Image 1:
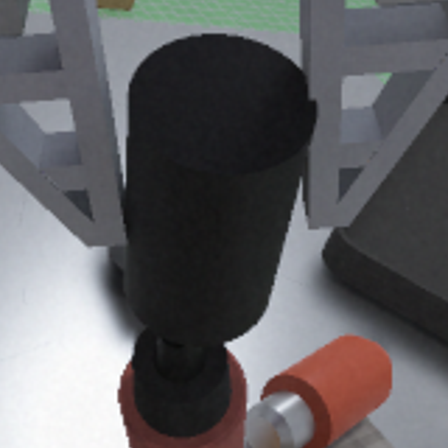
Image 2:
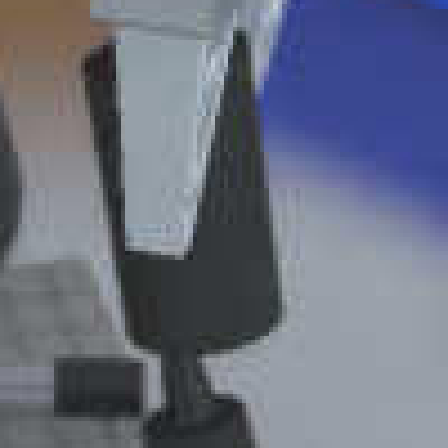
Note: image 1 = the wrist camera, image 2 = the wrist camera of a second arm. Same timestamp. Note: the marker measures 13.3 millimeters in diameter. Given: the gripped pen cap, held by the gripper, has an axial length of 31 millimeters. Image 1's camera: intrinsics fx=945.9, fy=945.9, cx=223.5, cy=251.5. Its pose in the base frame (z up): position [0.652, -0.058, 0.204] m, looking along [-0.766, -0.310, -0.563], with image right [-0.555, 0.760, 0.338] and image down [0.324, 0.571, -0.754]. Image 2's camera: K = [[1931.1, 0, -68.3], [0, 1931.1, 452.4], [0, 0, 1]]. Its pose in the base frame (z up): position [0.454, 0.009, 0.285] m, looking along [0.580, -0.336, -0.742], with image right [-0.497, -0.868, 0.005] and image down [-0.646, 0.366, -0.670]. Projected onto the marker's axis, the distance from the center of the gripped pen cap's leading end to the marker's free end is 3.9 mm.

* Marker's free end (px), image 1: (177, 332)
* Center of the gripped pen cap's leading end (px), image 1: (198, 283)
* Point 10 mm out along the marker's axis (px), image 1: (174, 294)
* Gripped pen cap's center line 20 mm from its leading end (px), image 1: (213, 175)
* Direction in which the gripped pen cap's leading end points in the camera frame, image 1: [-0.10, 0.56, 0.82]
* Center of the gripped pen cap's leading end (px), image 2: (204, 323)
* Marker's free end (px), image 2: (178, 352)
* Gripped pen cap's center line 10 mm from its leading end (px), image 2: (192, 239)
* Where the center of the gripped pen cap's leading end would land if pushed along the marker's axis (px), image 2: (212, 356)
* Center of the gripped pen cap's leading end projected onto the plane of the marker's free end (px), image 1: (198, 297)
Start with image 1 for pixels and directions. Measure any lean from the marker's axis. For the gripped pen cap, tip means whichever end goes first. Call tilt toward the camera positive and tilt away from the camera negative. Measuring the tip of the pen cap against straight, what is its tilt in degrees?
+5°
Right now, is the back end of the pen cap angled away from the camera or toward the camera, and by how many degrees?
Away from the camera, 5 degrees
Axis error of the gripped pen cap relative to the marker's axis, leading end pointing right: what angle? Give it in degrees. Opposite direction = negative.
-5
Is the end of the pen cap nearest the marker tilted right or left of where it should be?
left
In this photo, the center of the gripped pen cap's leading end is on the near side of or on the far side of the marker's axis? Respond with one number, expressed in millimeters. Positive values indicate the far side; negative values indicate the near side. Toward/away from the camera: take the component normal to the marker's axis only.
4
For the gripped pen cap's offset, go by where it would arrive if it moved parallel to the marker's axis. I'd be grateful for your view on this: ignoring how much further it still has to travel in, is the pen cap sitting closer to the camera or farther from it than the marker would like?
farther
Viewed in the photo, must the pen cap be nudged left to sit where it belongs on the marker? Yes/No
Yes
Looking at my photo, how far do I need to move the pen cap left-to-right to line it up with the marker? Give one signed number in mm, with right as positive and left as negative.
-3 mm
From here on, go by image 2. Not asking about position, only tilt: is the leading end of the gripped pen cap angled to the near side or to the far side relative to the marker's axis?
Far side
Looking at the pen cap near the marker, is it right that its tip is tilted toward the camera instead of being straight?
No
